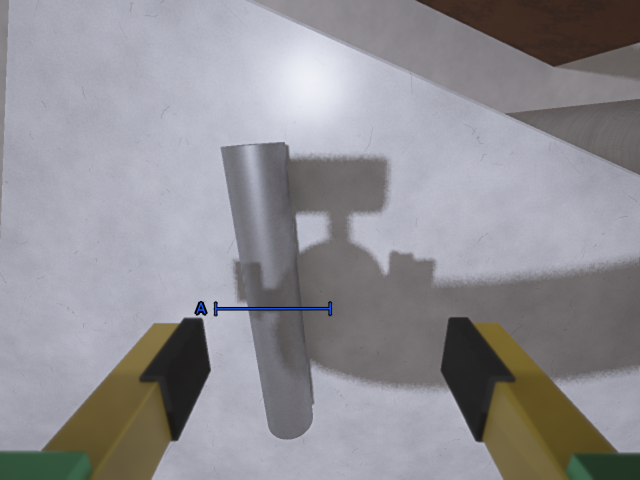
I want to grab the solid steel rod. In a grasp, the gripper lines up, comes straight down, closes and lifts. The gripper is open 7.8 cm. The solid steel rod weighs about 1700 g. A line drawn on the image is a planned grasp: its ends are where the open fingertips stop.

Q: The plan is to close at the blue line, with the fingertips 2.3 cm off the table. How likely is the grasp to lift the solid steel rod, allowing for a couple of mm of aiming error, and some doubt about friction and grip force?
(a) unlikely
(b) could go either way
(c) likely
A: a
